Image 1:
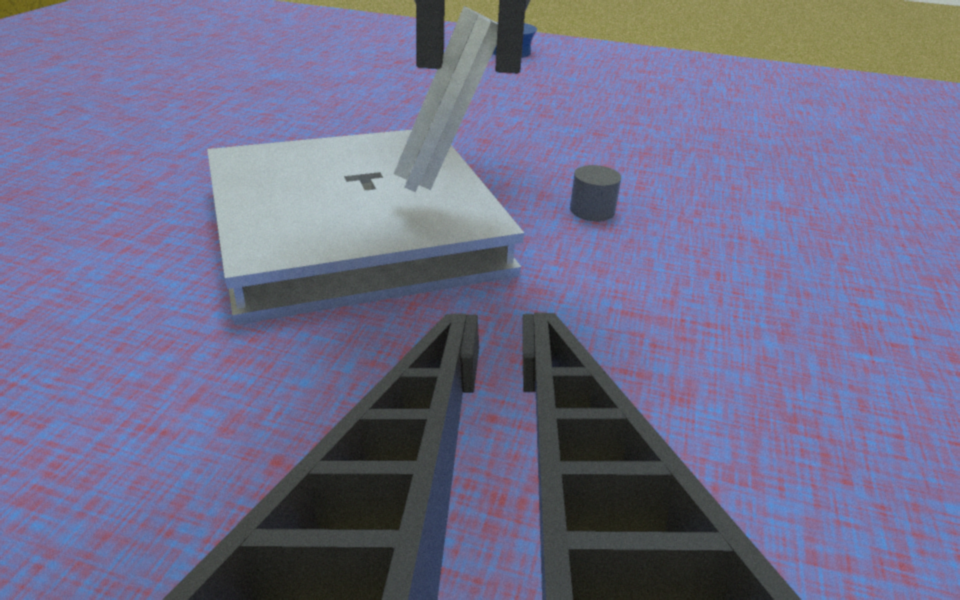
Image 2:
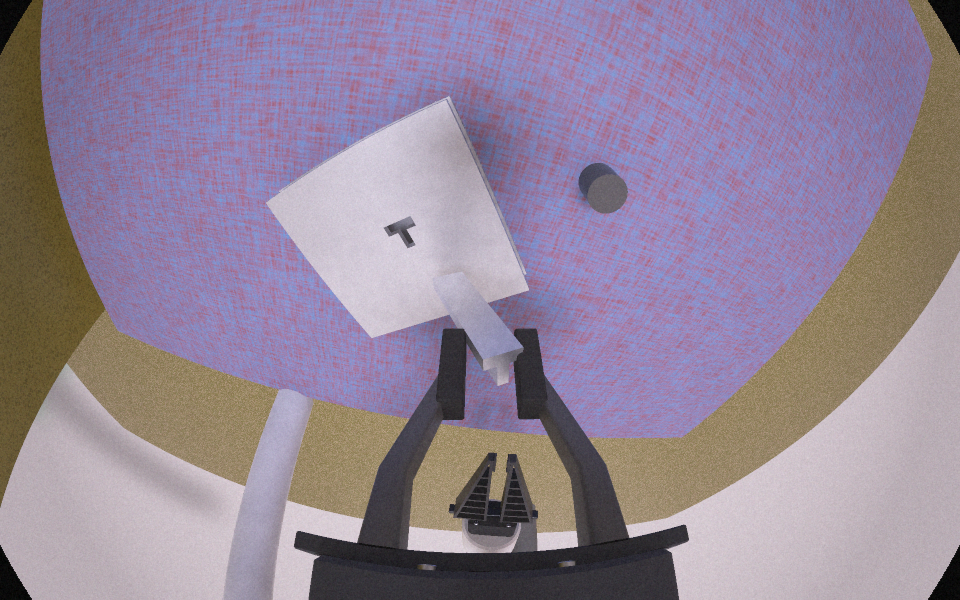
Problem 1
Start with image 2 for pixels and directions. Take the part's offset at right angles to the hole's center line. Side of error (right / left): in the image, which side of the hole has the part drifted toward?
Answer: Right
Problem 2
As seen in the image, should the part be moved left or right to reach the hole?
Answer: Left
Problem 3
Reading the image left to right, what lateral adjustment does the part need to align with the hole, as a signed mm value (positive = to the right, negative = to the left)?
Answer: -30 mm
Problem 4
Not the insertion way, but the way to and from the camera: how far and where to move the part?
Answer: 19 mm closer to the camera
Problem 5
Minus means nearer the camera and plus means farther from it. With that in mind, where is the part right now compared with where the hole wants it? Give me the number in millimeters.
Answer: +19 mm
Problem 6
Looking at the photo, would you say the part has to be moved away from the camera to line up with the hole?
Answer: No
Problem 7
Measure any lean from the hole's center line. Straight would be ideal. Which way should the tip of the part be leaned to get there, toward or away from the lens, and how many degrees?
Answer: Toward the lens, 16°
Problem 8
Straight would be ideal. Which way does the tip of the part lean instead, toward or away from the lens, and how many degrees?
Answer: Away from the lens, 16°
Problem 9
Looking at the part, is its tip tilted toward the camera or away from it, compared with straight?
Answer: away
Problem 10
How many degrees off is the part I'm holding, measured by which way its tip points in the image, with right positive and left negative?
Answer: -19°
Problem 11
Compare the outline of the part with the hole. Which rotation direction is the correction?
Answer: Counterclockwise
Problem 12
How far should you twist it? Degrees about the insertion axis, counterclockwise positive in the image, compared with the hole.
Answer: +22
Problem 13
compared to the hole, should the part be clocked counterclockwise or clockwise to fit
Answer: counterclockwise
